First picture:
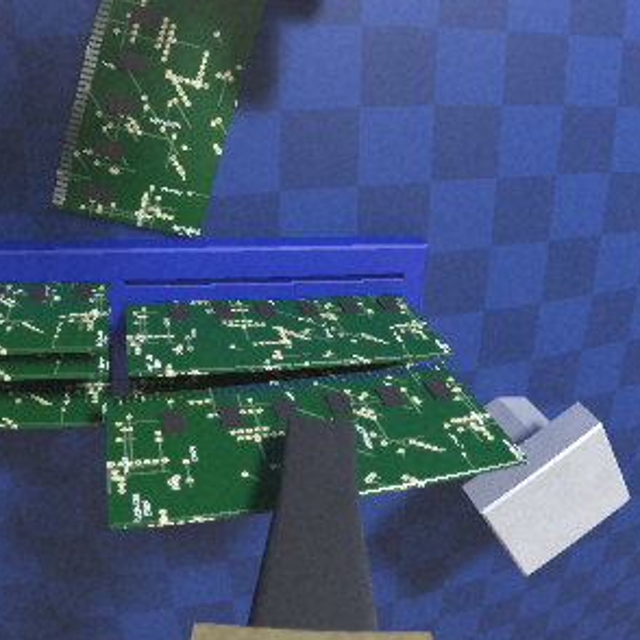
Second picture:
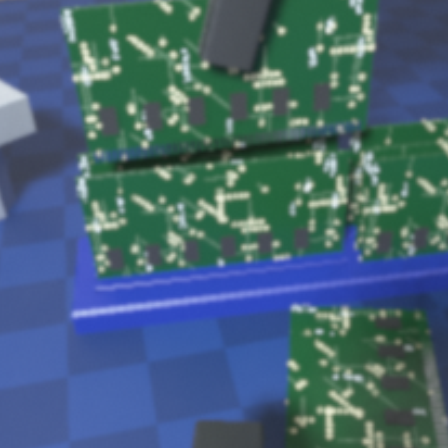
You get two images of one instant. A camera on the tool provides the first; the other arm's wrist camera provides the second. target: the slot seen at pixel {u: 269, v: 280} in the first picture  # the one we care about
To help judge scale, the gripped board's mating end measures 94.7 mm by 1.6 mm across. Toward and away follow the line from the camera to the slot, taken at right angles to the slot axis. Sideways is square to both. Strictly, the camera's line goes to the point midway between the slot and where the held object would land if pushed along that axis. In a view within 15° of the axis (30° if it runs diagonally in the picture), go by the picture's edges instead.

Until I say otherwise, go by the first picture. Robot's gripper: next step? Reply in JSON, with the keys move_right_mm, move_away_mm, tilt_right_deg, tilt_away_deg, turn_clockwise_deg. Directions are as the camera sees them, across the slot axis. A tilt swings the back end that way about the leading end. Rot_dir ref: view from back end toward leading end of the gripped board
{"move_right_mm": 9.8, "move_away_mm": -6.0, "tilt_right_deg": 0, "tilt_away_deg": 0, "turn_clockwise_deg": 3}
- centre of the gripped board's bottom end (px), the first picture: [282, 383]
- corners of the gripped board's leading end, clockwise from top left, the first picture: [115, 396], [434, 362], [434, 367], [115, 401]
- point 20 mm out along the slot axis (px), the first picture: [283, 306]
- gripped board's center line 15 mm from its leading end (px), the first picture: [295, 413]
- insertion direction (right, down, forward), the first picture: [-0.29, -0.34, 0.90]
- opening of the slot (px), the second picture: [224, 276]
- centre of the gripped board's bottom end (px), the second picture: [231, 145]
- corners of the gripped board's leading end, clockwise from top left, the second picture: [98, 160], [357, 129], [359, 131], [98, 163]
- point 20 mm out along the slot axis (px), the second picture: [221, 232]
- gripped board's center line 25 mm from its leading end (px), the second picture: [228, 74]
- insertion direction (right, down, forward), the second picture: [0.03, 0.77, 0.64]
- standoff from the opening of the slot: 49 mm
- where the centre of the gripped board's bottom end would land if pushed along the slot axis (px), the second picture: [237, 258]
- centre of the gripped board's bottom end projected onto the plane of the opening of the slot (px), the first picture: [250, 307]
